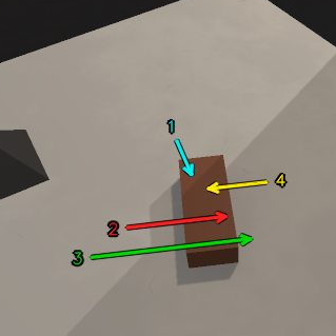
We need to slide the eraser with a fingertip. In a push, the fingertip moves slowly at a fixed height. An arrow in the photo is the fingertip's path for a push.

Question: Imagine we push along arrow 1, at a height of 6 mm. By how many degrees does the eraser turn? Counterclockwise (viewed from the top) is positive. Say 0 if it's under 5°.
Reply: 0
